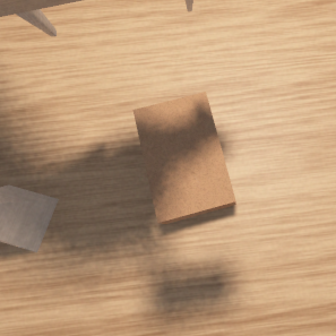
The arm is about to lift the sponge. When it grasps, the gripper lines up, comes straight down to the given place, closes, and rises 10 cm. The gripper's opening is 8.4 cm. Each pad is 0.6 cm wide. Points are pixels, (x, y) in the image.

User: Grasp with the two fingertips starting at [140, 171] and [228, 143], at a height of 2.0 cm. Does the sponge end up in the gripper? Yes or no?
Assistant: Yes
